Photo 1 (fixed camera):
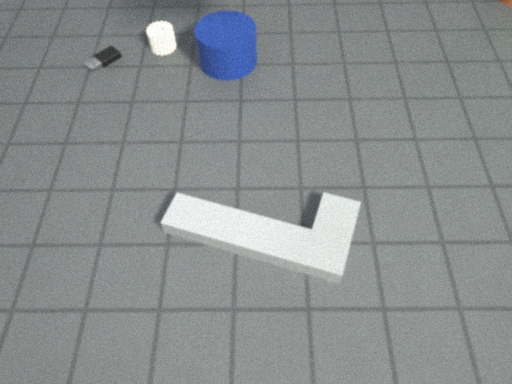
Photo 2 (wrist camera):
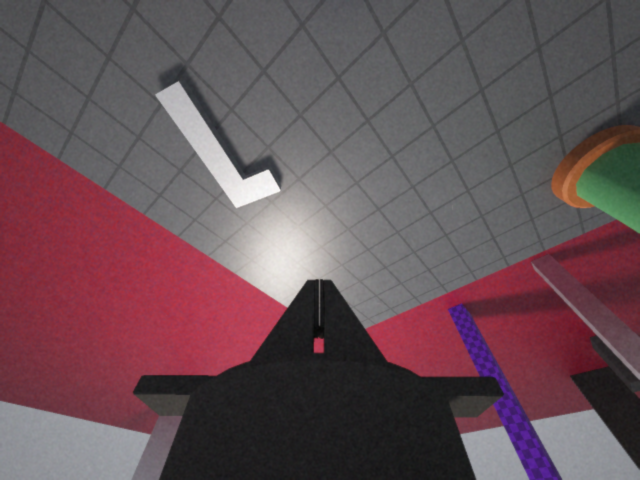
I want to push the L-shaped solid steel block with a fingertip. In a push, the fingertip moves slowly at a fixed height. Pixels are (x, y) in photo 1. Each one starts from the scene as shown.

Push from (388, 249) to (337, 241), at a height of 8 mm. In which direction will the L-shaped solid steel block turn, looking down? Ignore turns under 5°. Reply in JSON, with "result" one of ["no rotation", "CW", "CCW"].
{"result": "no rotation"}

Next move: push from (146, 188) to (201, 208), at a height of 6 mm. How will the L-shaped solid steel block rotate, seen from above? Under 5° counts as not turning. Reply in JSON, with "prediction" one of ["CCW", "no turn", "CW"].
{"prediction": "no turn"}

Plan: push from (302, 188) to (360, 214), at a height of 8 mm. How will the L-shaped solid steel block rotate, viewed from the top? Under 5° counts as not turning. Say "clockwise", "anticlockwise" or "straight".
clockwise

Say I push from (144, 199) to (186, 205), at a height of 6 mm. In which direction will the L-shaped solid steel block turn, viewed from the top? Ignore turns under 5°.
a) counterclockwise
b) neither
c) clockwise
b

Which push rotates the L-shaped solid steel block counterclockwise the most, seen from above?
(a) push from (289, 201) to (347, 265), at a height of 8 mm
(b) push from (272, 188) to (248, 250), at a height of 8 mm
(b)

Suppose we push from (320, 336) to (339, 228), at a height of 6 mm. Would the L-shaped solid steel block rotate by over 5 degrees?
Yes.

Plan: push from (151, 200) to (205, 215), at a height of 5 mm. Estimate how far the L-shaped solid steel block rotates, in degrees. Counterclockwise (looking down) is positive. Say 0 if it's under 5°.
0

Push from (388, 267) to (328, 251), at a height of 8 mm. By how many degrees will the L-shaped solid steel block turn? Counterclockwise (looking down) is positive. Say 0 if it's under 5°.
0
